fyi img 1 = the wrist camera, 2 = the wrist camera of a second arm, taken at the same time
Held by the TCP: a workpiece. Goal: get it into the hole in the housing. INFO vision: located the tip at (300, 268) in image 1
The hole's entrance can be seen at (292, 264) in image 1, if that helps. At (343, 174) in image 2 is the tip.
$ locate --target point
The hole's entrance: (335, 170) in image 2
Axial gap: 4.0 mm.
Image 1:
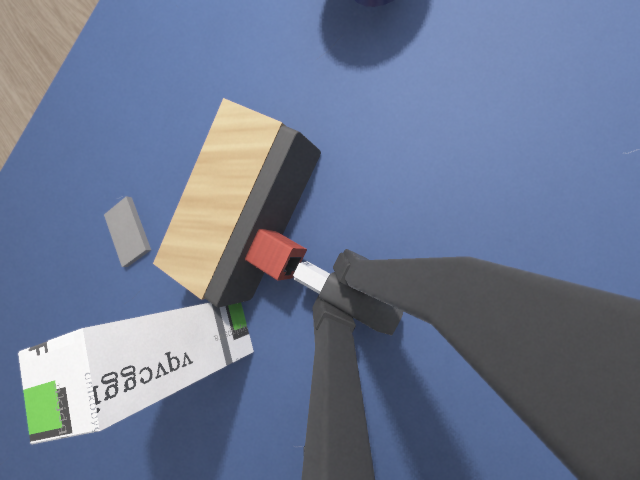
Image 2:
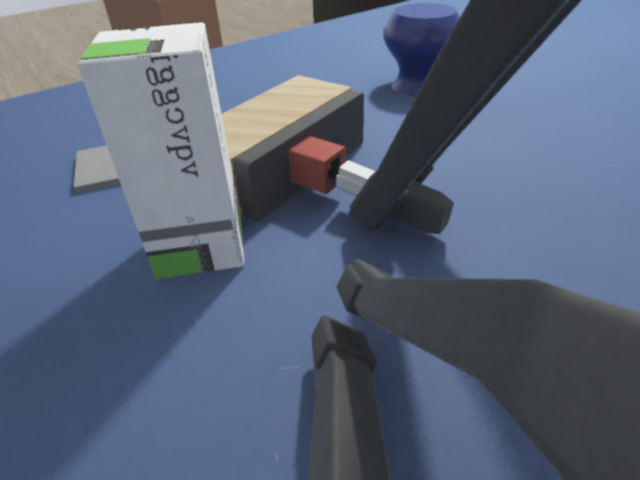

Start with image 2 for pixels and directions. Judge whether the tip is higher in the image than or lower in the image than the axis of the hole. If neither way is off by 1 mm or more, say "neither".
neither
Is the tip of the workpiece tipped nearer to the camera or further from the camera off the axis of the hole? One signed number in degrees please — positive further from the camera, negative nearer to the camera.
-3
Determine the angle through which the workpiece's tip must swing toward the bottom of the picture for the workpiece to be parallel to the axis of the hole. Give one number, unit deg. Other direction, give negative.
+4
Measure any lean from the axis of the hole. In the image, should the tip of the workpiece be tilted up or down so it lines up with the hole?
down
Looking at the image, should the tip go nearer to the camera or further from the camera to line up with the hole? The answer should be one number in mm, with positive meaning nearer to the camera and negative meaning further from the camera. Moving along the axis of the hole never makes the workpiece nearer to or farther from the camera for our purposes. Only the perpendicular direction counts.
0
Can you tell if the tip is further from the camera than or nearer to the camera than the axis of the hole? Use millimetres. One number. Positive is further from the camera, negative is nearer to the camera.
0
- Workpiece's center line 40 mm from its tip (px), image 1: (377, 311)
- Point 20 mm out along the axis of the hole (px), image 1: (328, 285)
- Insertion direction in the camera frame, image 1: [-0.82, -0.45, 0.34]
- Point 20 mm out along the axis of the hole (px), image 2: (374, 183)
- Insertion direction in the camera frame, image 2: [-0.81, -0.35, 0.48]
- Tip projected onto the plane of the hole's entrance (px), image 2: (335, 172)
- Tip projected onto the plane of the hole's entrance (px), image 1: (293, 264)
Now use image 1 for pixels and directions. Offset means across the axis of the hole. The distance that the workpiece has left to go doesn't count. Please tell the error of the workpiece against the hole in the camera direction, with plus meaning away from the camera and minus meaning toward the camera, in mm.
+1 mm
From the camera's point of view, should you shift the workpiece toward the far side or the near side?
The near side
